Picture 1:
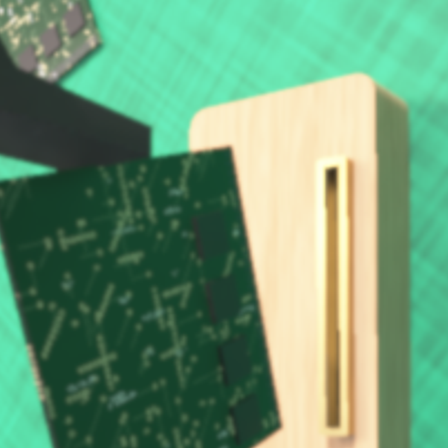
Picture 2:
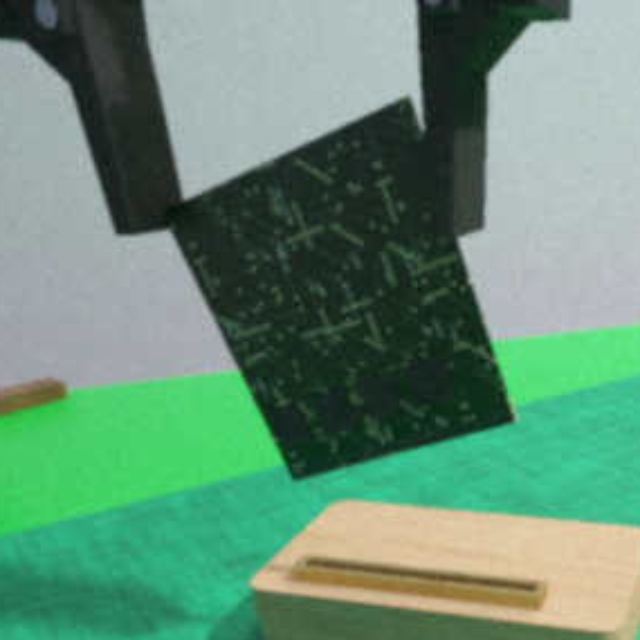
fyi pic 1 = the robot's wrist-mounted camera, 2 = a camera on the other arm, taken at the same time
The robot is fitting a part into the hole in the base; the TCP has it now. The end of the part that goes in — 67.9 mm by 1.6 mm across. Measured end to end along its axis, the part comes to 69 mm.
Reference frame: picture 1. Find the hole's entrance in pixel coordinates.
(332, 296)
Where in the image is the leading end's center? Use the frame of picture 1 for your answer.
(256, 292)
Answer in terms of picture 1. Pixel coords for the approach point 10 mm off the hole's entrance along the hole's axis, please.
(313, 294)
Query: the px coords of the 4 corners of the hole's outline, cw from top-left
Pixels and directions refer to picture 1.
(325, 168), (337, 165), (339, 427), (326, 426)
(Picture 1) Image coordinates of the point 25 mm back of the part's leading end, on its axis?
(193, 320)
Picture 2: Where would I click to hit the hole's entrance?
(416, 573)
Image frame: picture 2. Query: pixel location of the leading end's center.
(398, 453)
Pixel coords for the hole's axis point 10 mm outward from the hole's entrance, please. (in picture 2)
(412, 542)
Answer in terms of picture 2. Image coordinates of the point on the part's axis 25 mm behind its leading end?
(358, 357)
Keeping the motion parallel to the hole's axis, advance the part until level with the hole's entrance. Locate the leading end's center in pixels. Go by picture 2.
(412, 571)
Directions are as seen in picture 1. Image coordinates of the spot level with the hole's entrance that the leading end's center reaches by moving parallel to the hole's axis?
(329, 302)
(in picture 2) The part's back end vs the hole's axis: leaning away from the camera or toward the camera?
Away
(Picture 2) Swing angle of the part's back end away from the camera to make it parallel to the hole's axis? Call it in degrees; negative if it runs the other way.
-7
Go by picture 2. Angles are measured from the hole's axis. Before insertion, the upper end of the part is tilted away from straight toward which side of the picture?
Left
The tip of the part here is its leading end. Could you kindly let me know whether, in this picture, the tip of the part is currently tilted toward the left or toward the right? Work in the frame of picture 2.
The tip is tilted toward the right.
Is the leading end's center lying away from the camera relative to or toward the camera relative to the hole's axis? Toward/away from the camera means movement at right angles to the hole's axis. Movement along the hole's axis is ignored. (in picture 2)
Away
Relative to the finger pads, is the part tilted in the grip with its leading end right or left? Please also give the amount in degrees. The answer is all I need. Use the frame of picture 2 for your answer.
18 deg right
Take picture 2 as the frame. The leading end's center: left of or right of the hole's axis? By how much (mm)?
1 mm left
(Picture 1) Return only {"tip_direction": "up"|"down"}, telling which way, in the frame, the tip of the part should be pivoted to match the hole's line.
{"tip_direction": "down"}
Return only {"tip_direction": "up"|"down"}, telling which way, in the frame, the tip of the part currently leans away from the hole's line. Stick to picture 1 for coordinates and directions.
{"tip_direction": "up"}
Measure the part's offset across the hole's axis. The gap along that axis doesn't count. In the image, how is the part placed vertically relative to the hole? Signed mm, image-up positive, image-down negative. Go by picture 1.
-2 mm
